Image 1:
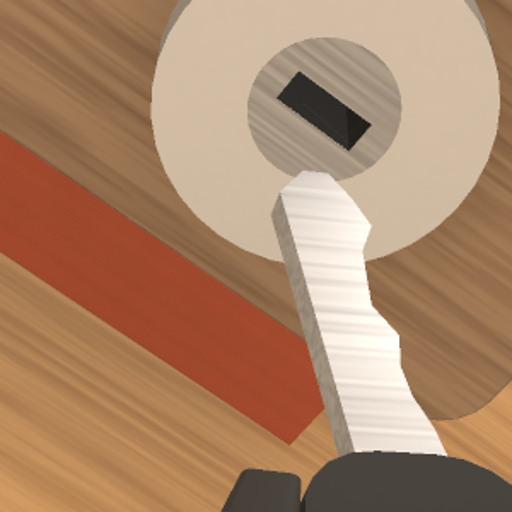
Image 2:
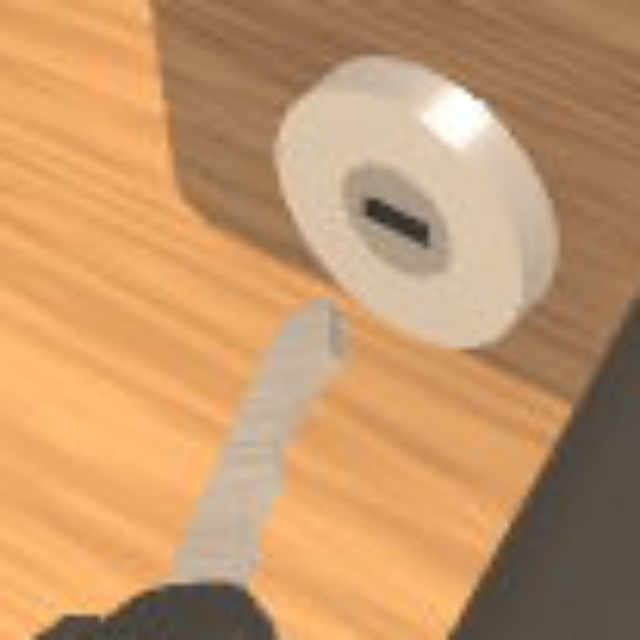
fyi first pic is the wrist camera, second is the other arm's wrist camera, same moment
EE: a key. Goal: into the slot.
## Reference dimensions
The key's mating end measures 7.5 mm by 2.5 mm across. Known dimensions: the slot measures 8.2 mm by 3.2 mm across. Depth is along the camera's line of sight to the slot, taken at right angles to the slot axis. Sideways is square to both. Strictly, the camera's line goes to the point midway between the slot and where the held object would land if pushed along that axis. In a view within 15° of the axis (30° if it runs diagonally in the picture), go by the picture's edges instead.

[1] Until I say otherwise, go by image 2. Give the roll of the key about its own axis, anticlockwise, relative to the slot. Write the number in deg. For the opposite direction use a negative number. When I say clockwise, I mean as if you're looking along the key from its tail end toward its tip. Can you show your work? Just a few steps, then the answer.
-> Across its tip, its midline runs from (315, 309) to (334, 306)
Matched to the slot, that would run from (313, 306) to (336, 309)
So it's rolled about 22° anticlockwise
Final answer: 22
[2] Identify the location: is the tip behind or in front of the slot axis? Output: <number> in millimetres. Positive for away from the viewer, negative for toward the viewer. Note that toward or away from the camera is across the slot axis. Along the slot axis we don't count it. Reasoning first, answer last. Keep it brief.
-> Image 2: tip at (324, 307), slot at (396, 220)
Image 1: tip at (310, 183), slot at (324, 111)
Let g be the gap along the axis, d the offset away from image 2's camera, and s the offset downward in image 2
s ≈ 1.4 mm
In image 2 it looks 10.3 mm out along the axis: 0.83 g + 0.55 d = 10.3
In image 1 it looks -1.2 mm across the axis (right is positive): -0.97 d + 0.25 s = -1.2
Solving: g = 11.4 mm, d = 1.6 mm
Final answer: 1.6
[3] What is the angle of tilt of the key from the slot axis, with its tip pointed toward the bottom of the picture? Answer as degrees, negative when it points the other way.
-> -20
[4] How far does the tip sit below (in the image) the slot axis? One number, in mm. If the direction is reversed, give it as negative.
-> 1.4
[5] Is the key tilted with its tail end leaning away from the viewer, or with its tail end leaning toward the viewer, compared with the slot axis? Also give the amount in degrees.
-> 7 deg toward
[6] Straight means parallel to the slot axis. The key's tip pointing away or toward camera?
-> away
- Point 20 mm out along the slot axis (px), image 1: (326, 209)
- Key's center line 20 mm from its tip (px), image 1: (364, 357)
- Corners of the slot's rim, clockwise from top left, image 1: (298, 70), (372, 124), (348, 151), (276, 98)
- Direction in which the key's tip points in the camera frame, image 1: [-0.15, -0.75, 0.65]
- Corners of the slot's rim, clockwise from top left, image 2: (362, 193), (429, 224), (430, 248), (364, 217)
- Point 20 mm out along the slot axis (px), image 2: (260, 349)
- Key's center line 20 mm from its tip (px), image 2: (249, 485)
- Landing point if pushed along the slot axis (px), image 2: (399, 237)
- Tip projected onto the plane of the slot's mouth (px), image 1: (310, 130)
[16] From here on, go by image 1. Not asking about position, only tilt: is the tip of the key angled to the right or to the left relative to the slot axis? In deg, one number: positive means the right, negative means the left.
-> -11
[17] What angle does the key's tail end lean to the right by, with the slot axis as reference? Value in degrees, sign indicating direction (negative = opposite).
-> 11
